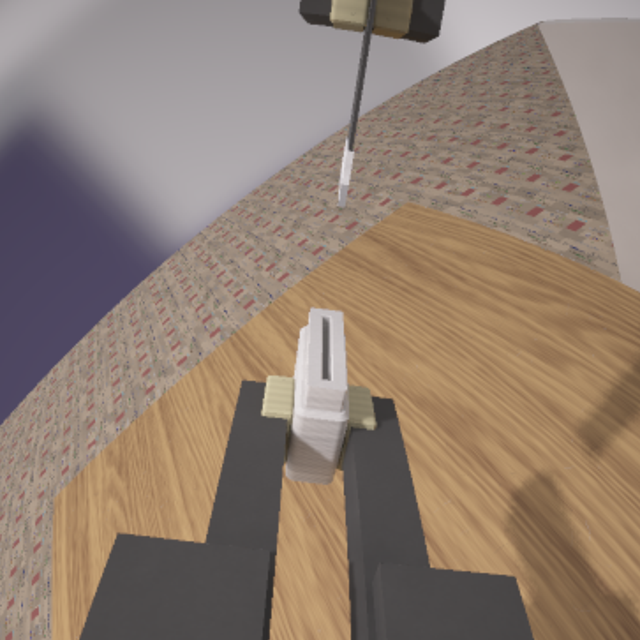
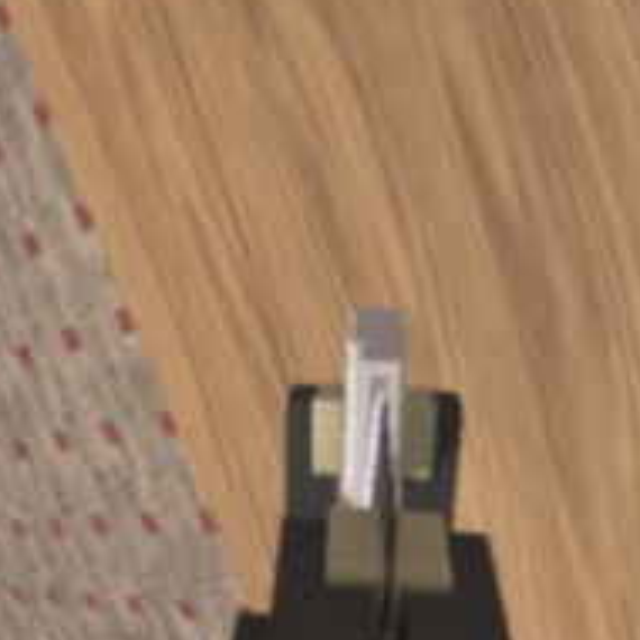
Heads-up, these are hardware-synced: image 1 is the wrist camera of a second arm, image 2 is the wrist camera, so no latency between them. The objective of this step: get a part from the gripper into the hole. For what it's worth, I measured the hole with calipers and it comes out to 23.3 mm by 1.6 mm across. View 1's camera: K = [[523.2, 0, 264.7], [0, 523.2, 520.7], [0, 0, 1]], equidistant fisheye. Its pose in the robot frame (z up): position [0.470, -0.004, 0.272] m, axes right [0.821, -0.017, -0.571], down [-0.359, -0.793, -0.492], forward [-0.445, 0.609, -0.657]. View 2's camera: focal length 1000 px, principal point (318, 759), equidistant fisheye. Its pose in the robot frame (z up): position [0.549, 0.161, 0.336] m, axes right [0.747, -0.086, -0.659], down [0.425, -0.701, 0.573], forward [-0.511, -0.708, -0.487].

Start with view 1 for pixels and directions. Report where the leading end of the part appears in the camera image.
(341, 193)
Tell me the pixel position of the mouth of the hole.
(326, 344)
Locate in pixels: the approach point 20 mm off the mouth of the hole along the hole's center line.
(343, 251)
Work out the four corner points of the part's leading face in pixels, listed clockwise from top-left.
(339, 181), (345, 182), (344, 207), (337, 206)
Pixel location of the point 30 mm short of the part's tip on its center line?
(366, 41)
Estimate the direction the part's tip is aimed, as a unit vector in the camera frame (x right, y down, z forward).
[-0.09, 0.65, 0.75]
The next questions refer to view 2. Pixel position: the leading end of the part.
(374, 450)
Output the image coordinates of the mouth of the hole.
(375, 437)
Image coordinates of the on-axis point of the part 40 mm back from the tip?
(380, 602)
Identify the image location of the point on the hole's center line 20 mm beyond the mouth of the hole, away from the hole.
(375, 496)
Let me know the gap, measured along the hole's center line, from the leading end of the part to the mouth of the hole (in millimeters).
27 mm
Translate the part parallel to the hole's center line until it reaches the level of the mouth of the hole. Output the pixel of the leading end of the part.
(373, 374)
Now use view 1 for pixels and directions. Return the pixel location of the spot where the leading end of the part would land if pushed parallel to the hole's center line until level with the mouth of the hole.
(322, 314)
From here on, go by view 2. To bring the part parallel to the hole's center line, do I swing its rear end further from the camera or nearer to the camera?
further
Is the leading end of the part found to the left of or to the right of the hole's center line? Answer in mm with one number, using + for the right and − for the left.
0
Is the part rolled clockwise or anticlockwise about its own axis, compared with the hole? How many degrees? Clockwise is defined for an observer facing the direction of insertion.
clockwise, 3°
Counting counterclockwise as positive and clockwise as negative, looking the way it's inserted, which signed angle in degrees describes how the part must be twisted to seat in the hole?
3°
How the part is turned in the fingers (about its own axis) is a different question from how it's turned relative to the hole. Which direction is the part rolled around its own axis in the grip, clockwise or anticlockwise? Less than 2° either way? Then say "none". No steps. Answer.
none
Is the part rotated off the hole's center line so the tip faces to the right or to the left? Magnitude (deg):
left, 1°
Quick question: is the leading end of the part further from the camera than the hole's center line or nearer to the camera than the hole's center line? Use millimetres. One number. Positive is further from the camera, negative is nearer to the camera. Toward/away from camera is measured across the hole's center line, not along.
-12
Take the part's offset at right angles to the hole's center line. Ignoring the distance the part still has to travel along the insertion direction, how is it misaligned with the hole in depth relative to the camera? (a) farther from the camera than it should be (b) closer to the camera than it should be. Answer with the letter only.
b
